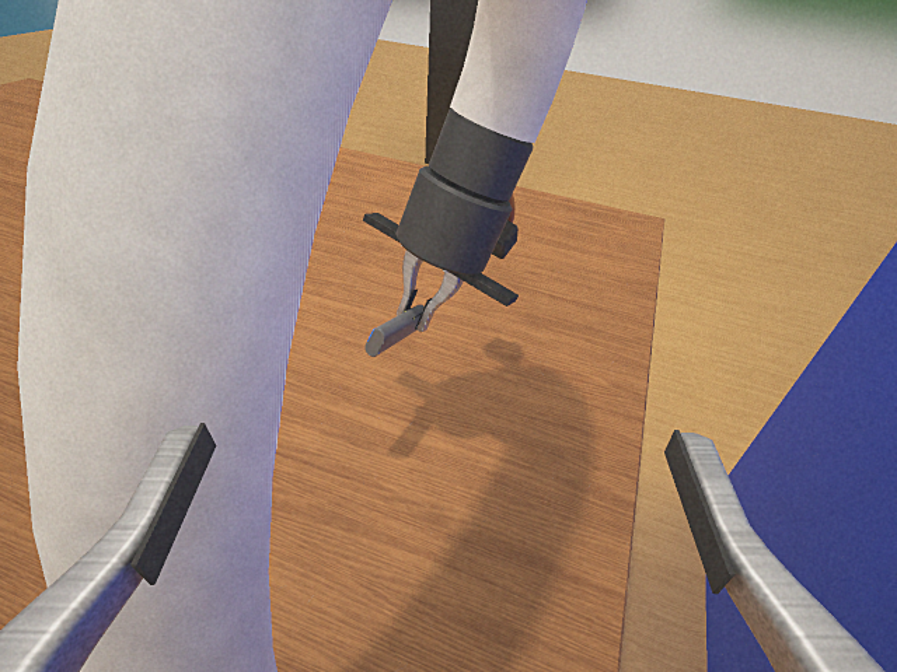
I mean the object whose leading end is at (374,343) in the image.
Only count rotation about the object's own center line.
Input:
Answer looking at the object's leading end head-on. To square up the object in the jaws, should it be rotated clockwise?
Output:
No
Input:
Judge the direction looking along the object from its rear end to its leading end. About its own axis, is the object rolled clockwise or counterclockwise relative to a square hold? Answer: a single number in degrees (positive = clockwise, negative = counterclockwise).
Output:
-8
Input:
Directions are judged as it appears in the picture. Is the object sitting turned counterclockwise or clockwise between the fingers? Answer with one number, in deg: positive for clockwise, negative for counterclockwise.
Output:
8
